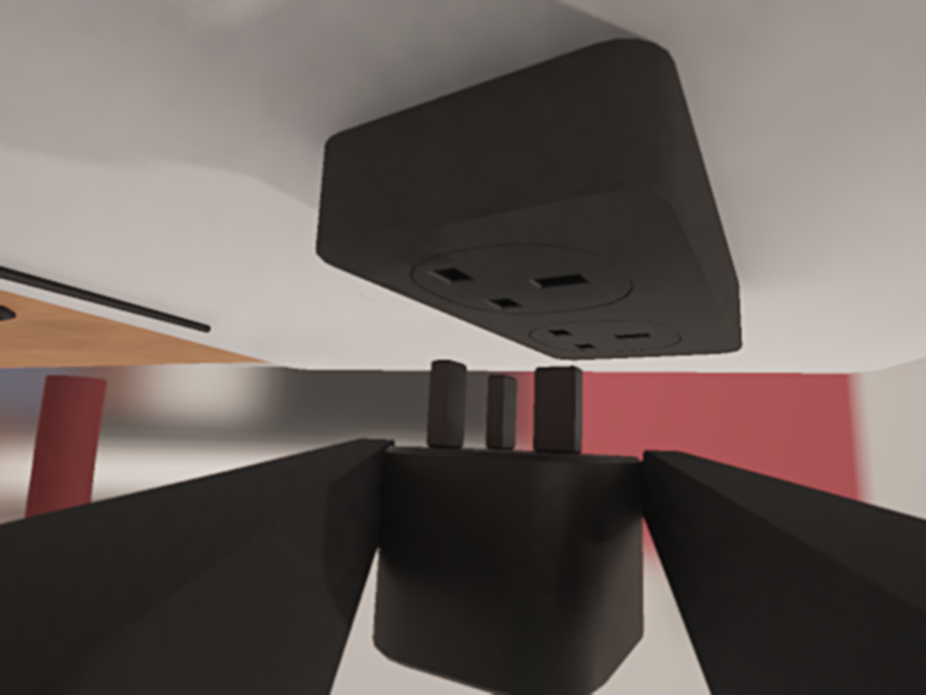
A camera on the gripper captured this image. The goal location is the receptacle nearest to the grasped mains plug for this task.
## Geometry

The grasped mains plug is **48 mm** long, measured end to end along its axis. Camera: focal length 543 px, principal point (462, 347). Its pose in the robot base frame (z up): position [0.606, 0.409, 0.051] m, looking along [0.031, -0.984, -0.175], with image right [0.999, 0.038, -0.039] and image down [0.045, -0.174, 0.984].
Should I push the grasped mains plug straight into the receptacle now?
Yes. It's lined up and straight, so push it straight in.
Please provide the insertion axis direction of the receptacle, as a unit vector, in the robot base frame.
[0.00, 0.00, -1.00]
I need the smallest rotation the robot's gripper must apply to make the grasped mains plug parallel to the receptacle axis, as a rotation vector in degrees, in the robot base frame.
[0, 0, 0]
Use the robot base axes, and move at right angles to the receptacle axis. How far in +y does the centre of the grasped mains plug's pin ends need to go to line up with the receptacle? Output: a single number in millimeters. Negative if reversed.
0
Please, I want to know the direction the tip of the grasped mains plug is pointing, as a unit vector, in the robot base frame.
[0.01, 0.00, -1.00]
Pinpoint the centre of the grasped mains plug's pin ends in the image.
(521, 368)
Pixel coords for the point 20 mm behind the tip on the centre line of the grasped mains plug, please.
(518, 474)
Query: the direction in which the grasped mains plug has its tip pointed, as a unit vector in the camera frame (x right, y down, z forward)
[0.04, -0.98, 0.17]
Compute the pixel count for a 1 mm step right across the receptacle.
5.1
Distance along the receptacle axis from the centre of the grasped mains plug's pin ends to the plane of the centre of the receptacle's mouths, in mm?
16 mm
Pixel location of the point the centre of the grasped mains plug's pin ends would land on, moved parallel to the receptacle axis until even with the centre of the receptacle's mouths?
(523, 286)
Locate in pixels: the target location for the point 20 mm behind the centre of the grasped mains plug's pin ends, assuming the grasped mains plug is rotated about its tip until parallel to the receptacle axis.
(519, 474)
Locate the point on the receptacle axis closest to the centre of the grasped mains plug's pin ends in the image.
(520, 367)
